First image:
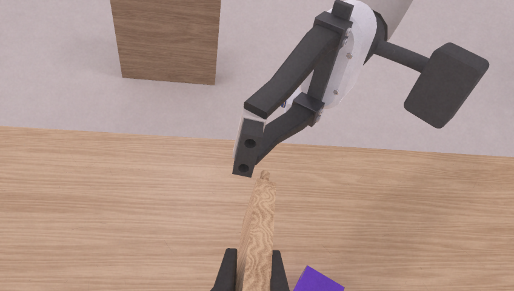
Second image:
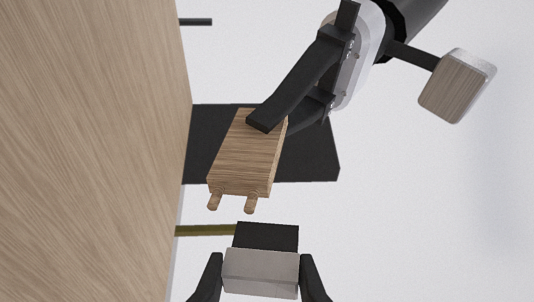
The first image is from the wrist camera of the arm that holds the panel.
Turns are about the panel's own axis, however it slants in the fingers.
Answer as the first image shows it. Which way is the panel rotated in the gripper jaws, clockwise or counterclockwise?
clockwise

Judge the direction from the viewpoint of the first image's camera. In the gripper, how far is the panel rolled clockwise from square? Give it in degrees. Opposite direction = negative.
+12.8

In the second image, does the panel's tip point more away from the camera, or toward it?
toward

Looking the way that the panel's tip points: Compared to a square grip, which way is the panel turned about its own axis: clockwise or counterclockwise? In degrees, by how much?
clockwise, 12.8°
